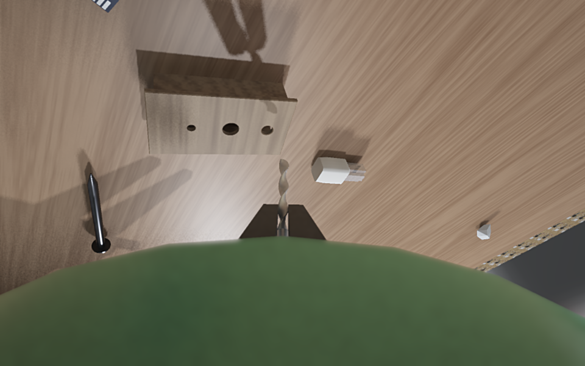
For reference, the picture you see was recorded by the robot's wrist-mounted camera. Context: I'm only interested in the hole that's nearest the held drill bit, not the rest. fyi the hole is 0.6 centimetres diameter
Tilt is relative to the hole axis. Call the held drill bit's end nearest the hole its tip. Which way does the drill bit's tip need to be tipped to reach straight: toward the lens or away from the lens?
Toward the lens, by 2.9°.
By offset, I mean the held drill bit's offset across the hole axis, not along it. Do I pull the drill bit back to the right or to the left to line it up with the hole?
left
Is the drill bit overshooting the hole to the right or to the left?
right
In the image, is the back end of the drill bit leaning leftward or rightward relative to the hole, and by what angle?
Leftward, 13.1°
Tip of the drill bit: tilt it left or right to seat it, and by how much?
Left by 13.1°
